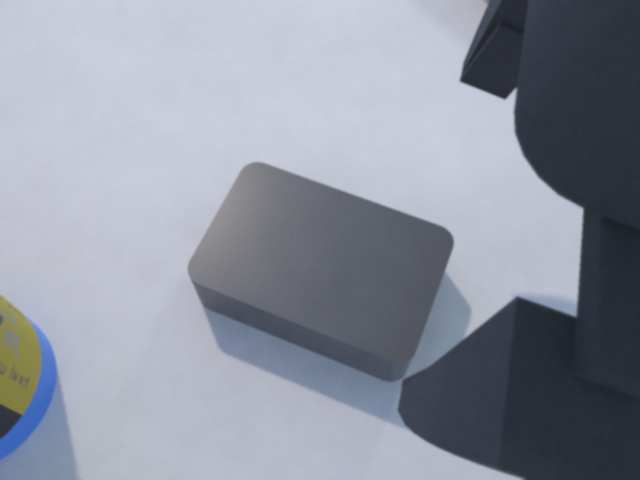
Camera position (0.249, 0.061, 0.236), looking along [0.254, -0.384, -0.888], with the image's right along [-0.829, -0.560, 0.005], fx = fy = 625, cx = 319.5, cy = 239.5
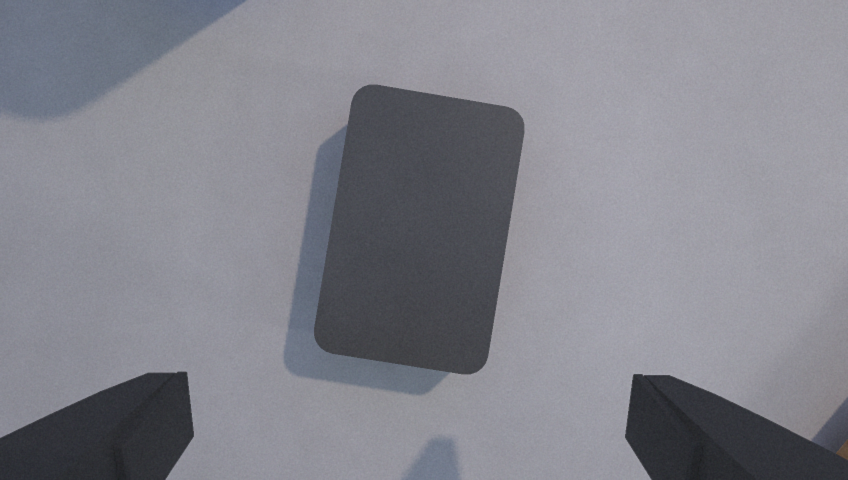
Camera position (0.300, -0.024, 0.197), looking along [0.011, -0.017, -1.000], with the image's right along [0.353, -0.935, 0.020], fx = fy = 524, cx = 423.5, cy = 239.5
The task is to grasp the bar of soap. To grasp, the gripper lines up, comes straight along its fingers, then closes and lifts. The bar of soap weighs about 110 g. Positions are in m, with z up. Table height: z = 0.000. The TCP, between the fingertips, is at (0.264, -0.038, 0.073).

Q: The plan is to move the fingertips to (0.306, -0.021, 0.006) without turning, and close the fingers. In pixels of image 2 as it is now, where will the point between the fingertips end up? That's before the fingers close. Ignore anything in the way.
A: (409, 224)

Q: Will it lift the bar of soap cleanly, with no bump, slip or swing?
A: Yes.
